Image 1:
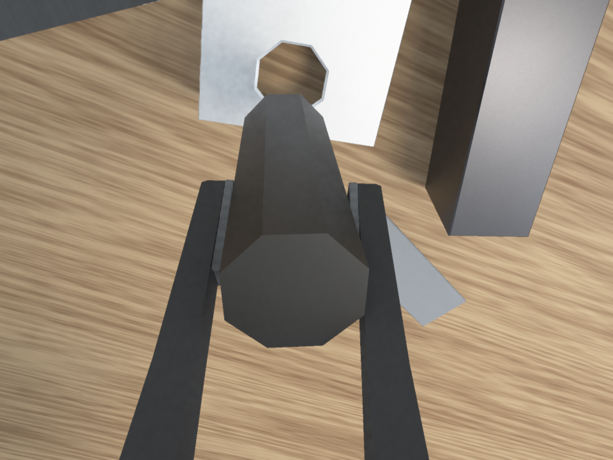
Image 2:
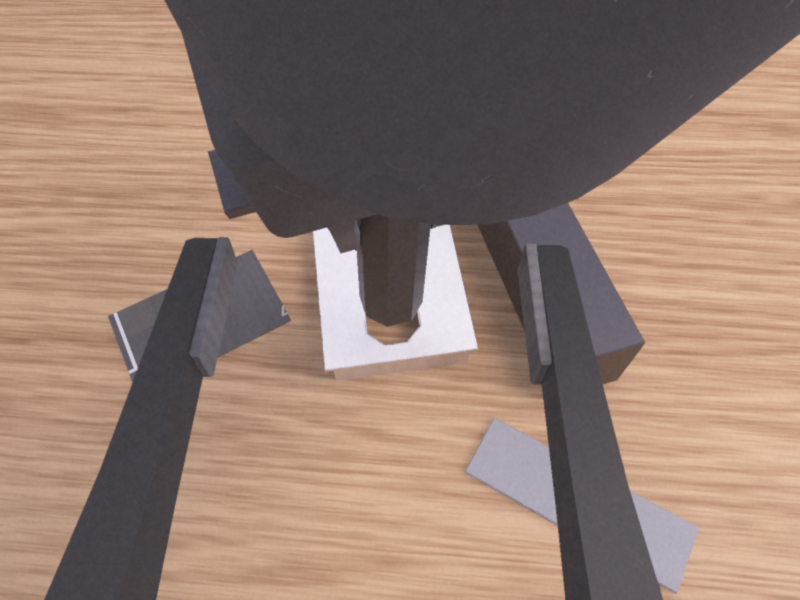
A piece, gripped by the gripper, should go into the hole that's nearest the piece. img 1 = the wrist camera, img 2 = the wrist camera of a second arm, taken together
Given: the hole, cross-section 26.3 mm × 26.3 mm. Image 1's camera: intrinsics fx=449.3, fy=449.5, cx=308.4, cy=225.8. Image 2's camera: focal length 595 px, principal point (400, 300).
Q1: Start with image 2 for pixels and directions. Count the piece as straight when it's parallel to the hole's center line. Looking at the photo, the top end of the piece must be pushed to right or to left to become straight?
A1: left
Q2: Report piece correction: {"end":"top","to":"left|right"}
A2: {"end":"top","to":"left"}
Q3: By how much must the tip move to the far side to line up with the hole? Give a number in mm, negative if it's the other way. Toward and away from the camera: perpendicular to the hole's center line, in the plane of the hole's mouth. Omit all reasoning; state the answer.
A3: 8.7
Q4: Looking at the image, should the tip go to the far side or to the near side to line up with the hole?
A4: Far side
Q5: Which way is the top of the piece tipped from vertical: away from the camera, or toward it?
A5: away
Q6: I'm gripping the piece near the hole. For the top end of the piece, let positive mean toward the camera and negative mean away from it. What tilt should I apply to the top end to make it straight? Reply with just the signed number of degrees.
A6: 2
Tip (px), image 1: (284, 132)
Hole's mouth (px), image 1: (291, 80)
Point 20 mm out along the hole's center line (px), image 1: (289, 94)
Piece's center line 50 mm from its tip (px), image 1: (289, 204)
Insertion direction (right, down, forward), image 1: [-0.01, -0.54, 0.84]
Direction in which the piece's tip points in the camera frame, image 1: [-0.07, -0.52, 0.85]
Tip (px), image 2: (390, 299)
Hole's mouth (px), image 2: (392, 319)
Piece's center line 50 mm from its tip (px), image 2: (392, 228)
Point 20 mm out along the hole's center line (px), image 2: (390, 299)
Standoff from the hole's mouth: 35.2 mm
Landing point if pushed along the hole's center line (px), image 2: (394, 334)
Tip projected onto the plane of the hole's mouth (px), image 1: (287, 101)
